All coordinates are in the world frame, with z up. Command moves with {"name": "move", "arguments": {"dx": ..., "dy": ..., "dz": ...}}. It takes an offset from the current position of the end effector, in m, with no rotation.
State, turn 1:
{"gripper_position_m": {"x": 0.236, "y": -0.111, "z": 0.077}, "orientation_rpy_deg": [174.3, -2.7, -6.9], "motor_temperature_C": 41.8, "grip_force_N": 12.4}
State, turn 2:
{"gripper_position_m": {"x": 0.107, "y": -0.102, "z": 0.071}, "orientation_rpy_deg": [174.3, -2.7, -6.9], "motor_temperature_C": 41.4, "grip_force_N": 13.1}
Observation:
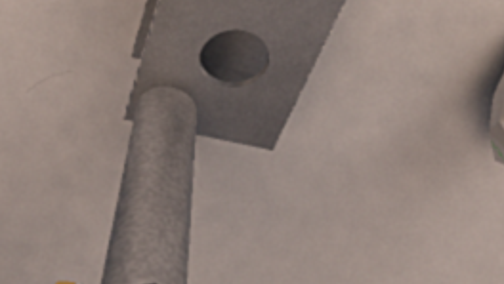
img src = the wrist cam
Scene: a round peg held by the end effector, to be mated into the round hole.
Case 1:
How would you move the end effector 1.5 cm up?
{"name": "move", "arguments": {"dx": 0.000, "dy": 0.000, "dz": 0.015}}
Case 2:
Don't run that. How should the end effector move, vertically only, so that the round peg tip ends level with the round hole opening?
{"name": "move", "arguments": {"dx": 0.000, "dy": 0.000, "dz": -0.002}}
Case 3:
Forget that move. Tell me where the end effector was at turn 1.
{"x": 0.236, "y": -0.111, "z": 0.077}
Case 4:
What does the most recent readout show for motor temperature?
41.4 C
